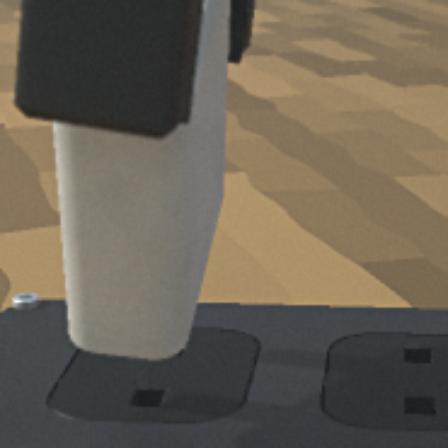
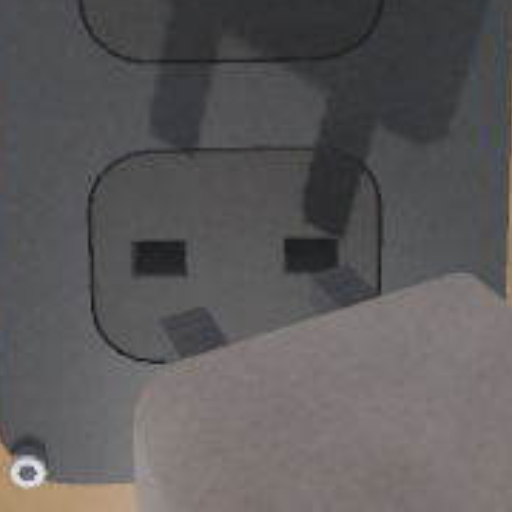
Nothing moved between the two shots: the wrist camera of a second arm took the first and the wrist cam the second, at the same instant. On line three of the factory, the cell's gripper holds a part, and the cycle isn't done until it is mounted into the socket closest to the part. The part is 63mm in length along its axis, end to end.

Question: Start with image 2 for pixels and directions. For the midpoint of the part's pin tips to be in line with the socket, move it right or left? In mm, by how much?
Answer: 2.5 mm left
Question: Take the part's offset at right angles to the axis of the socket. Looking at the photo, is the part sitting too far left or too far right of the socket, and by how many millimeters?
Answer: Too far right, 2.5 mm
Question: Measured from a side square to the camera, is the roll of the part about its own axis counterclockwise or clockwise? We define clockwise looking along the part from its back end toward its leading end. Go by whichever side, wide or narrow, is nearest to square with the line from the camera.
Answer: clockwise
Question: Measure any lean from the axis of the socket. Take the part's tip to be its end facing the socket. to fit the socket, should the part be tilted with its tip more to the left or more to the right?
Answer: right
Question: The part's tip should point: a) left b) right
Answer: b
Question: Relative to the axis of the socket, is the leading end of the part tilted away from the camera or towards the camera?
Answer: away
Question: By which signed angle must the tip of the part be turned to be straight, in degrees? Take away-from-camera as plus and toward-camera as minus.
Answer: -4°
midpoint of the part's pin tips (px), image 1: (153, 331)
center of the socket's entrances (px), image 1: (159, 370)
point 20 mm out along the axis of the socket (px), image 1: (156, 265)
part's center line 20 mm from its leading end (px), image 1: (151, 246)
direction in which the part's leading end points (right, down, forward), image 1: [-0.09, 0.76, 0.64]
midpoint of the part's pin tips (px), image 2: (257, 302)
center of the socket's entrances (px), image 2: (235, 257)
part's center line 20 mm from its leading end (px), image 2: (339, 408)
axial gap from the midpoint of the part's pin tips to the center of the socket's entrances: 8.5 mm
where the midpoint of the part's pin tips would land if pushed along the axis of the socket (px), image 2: (252, 259)
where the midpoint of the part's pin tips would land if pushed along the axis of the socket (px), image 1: (154, 376)
